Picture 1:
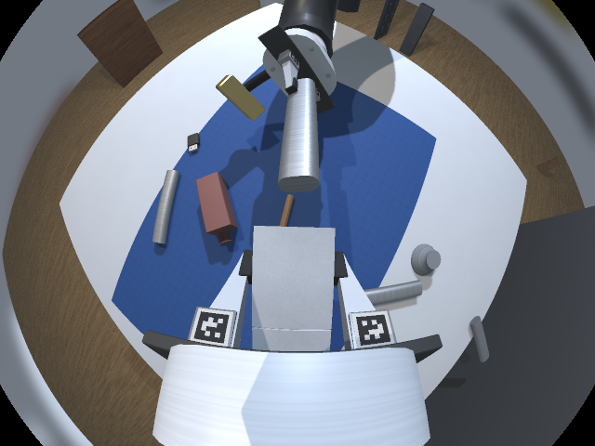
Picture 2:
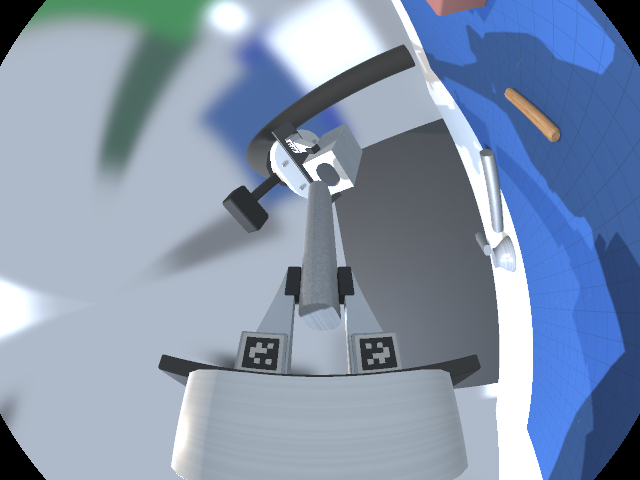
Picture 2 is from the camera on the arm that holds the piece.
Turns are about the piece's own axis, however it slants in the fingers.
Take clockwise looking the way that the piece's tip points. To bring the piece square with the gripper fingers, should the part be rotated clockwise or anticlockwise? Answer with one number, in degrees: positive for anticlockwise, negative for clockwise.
-19
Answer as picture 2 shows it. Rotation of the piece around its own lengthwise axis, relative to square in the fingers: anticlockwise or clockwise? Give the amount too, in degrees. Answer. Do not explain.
Anticlockwise, 19 degrees
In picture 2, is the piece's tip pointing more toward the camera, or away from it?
Away
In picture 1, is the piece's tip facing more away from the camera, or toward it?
Toward
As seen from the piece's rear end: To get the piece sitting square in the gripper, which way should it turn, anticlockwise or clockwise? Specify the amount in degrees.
Clockwise, 19 degrees
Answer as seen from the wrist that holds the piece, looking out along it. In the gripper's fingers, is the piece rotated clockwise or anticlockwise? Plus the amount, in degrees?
Anticlockwise, 19 degrees
